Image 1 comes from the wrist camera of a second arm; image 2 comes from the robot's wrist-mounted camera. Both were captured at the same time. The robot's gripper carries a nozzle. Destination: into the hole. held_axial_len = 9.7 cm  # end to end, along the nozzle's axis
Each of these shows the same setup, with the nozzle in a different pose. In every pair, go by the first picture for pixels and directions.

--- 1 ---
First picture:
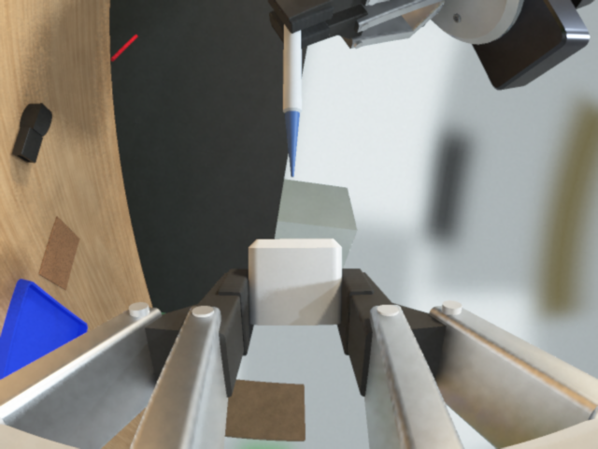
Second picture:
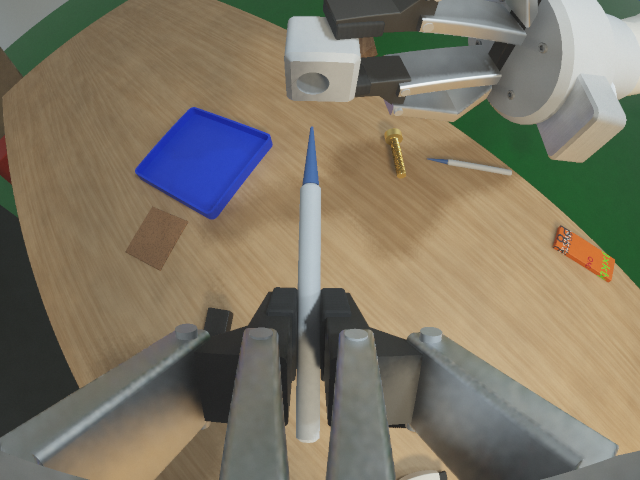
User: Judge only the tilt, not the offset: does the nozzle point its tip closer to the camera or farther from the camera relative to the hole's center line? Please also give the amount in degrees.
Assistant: 0°
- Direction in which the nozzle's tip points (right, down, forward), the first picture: [0.01, 1.00, -0.05]

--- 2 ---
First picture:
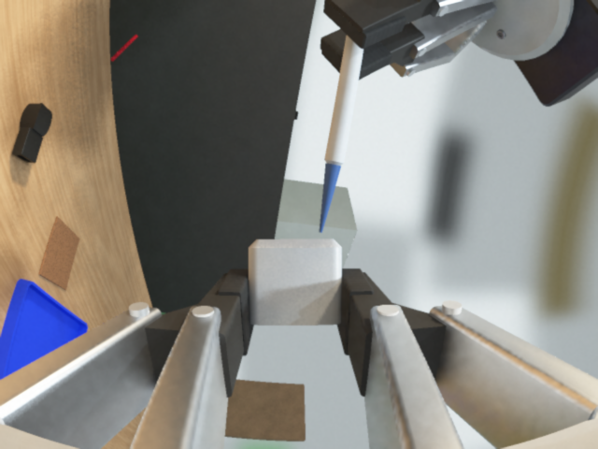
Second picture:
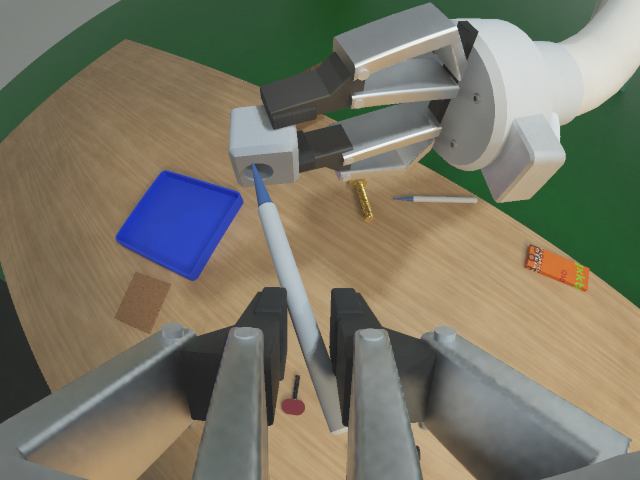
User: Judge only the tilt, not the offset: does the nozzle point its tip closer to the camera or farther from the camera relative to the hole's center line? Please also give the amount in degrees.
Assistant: Farther, 12°
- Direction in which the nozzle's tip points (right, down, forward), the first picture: [-0.18, 0.97, 0.16]

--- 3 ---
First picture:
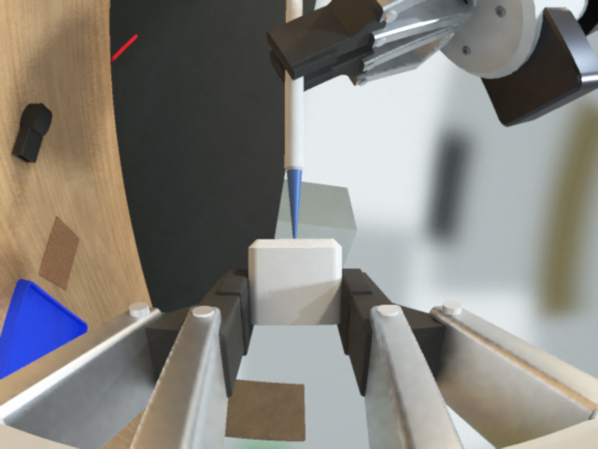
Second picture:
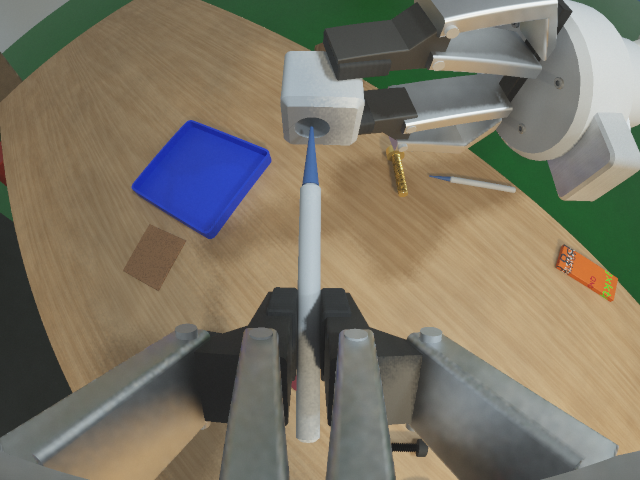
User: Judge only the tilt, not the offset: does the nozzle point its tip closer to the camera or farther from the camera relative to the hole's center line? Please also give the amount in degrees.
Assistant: 0°
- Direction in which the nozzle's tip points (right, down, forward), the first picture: [0.01, 1.00, -0.05]

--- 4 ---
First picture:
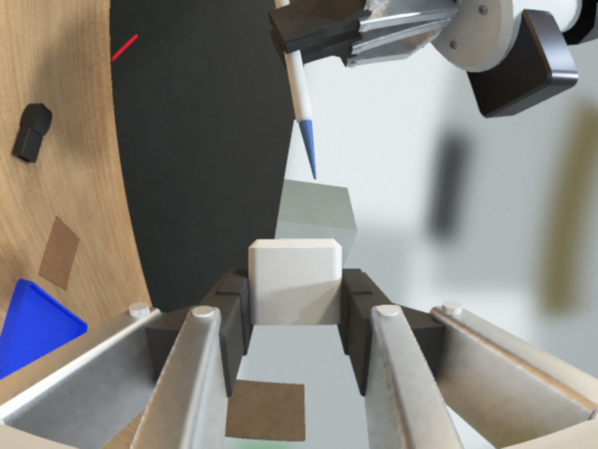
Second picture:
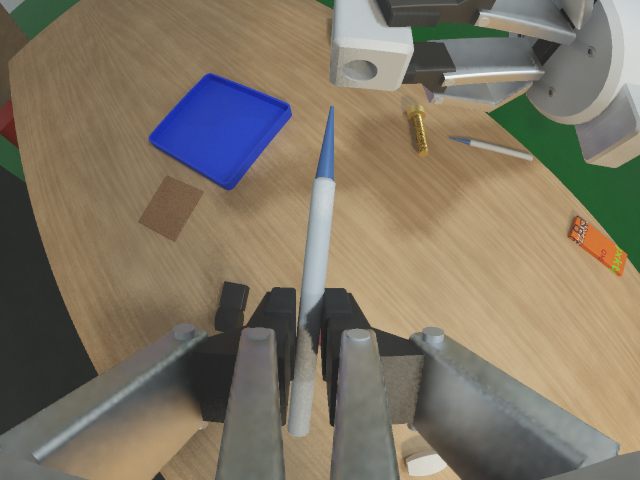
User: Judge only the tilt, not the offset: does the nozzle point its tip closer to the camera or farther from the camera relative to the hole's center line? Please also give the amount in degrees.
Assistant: Closer, 3°
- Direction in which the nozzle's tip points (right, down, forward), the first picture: [0.16, 0.98, -0.10]

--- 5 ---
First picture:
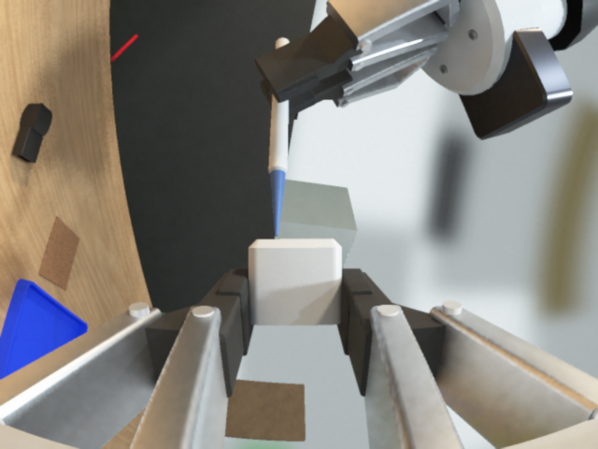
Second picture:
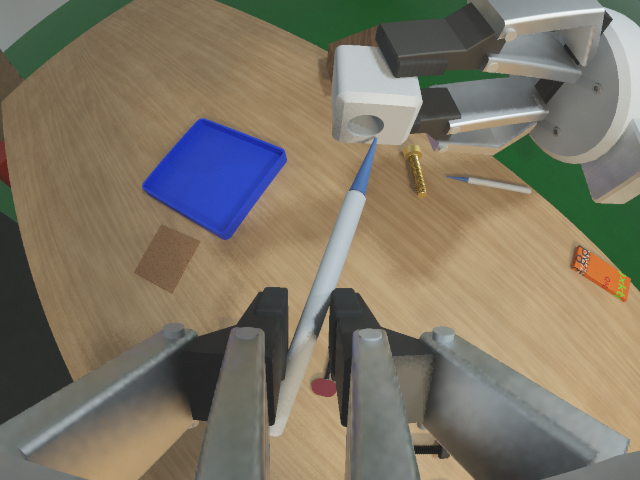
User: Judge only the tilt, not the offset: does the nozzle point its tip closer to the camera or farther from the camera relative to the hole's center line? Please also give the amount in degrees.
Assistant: Closer, 19°
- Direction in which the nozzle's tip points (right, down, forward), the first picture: [0.01, 0.92, -0.38]
